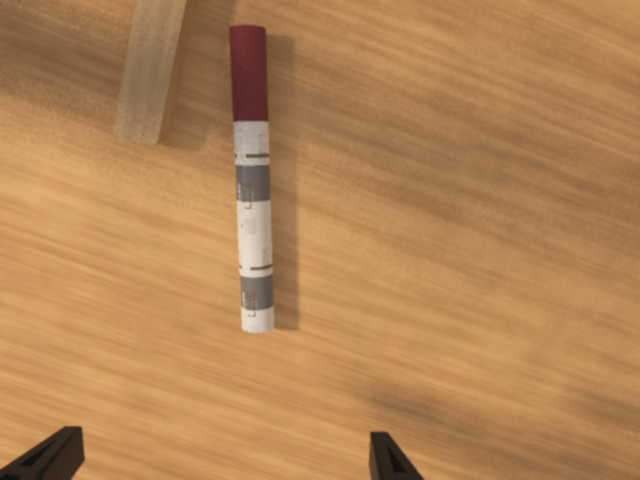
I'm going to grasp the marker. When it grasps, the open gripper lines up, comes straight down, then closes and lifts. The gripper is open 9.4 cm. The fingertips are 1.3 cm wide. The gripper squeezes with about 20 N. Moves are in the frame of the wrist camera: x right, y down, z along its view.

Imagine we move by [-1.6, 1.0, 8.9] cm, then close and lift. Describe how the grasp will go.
The fingers miss it, and close on air.

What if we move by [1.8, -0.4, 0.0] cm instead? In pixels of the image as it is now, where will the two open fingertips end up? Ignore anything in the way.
[139, 432] and [425, 437]

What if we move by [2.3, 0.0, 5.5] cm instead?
[196, 390] and [407, 394]
